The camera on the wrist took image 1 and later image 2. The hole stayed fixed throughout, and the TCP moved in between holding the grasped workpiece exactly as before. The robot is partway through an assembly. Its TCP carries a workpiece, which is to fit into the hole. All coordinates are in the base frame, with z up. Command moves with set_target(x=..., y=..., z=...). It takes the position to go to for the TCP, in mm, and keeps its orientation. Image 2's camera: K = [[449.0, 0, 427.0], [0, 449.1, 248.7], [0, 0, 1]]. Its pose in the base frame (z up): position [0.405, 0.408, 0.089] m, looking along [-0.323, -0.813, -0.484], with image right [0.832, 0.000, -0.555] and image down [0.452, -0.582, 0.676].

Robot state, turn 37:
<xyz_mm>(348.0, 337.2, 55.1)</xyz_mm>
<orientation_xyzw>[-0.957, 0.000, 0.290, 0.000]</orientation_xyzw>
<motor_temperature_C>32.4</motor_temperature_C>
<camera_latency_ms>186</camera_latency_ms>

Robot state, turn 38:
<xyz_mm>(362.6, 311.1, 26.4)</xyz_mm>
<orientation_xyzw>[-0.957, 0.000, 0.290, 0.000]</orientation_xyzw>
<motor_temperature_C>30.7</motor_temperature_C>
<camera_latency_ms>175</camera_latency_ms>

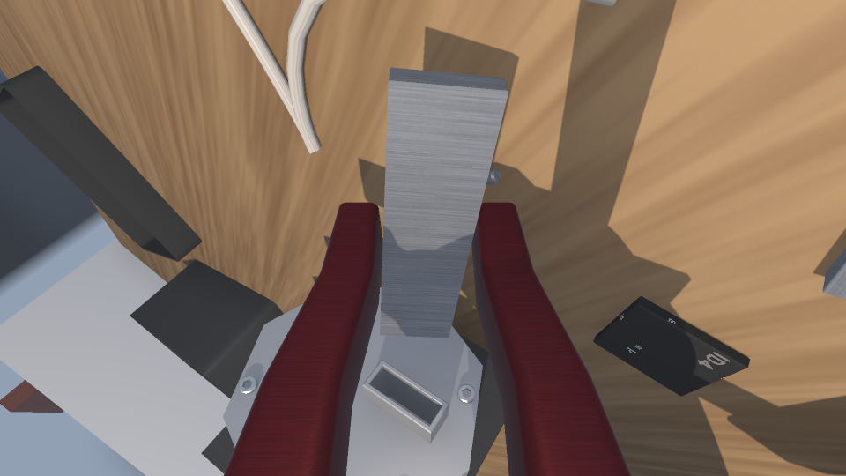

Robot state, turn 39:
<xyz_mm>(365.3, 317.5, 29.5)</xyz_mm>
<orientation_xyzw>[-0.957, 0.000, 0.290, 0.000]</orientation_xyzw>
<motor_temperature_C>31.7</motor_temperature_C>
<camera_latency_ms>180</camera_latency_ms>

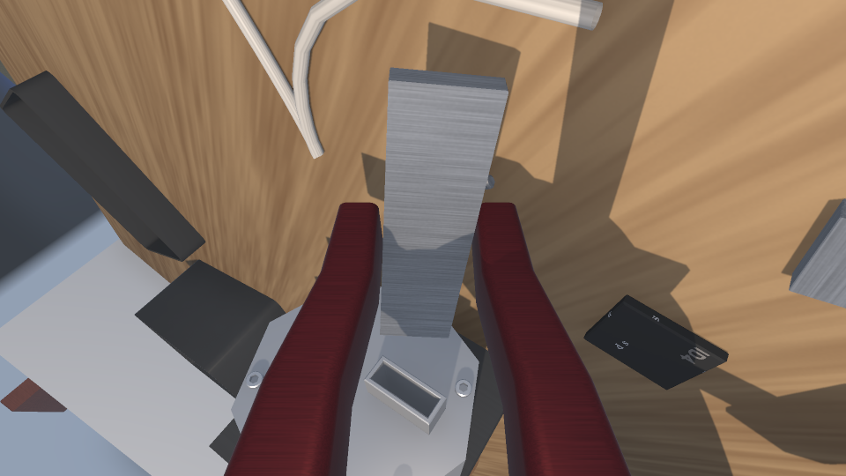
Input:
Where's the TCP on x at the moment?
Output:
365.3
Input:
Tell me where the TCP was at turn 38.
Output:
(362.6, 311.1, 26.4)
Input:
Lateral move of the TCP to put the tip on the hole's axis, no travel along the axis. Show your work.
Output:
Now at (365.3, 317.5, 29.5)
Move by (3.6, 0.0, 12.1)
x: 365.3 + 3.6 = 368.9
y: 317.5 + 0.0 = 317.5
z: 29.5 + 12.1 = 41.6
Answer: set_target(x=368.9, y=317.5, z=41.6)
